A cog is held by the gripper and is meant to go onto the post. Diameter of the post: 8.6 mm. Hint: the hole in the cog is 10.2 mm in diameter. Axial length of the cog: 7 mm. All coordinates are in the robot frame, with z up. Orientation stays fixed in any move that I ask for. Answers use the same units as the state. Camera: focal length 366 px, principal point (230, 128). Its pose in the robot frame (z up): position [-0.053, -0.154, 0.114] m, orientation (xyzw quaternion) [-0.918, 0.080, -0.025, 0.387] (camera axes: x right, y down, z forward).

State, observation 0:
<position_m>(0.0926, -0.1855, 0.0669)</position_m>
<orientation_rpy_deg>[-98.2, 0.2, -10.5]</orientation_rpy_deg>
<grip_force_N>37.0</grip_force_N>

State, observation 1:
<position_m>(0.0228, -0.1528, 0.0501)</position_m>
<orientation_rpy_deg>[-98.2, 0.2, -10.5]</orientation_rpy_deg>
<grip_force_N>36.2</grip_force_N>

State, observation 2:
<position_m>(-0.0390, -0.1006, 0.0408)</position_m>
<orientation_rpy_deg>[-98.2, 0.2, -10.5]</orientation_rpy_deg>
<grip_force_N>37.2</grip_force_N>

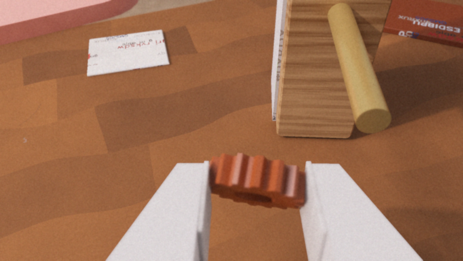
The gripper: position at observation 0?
(0.0926, -0.1855, 0.0669)
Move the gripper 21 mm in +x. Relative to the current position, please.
(0.0210, 0.0000, 0.0000)
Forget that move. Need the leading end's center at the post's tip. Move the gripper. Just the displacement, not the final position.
(0.0302, 0.0039, 0.0077)
